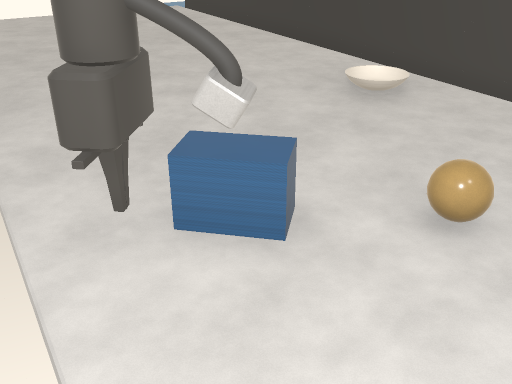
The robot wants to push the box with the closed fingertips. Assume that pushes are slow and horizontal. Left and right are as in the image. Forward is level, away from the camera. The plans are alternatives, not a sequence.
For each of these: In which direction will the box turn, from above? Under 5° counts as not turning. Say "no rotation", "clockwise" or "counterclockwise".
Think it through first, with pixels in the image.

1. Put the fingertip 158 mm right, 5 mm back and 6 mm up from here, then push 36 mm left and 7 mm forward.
Center of mass: (235, 183)
Path: (318, 204) to (273, 200)
The line of the push goes through the center of mass.
That leaves almost no lever to turn it.
Answer: no rotation

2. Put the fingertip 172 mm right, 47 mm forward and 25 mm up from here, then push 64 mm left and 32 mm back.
Center of mass: (235, 183)
Path: (329, 156) to (254, 172)
The line of the push goes through the center of mass.
The fingertip meets that side 53° from head-on, so it slides along it, and the force ends up left of the center of mass.
That turns it clockwise.
Answer: clockwise

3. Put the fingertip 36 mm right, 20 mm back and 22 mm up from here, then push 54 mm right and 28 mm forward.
Center of mass: (235, 183)
Path: (159, 195) to (233, 179)
Looking along the push, its line passes 1 mm left of the center of mass.
The fingertip meets that side 51° from head-on, so it slides along it, and the force ends up left of the center of mass.
That turns it clockwise.
Answer: clockwise

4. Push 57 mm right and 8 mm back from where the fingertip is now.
Center of mass: (235, 183)
Path: (121, 208) to (190, 213)
Looking along the push, its line passes 21 mm right of the center of mass.
Pushing on the right turns it counterclockwise.
Answer: counterclockwise

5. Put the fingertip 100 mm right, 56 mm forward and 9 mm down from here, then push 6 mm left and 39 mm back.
Center of mass: (235, 183)
Path: (246, 187) to (239, 207)
Looking along the push, its line passes 1 mm left of the center of mass.
That leaves almost no lever to turn it.
Answer: no rotation

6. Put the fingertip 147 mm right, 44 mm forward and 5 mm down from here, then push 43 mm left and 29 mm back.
Center of mass: (235, 183)
Path: (299, 189) to (250, 205)
Looking along the push, its line passes 1 mm left of the center of mass.
The fingertip meets that side 44° from head-on, so it slides along it, and the force ends up left of the center of mass.
That turns it clockwise.
Answer: clockwise
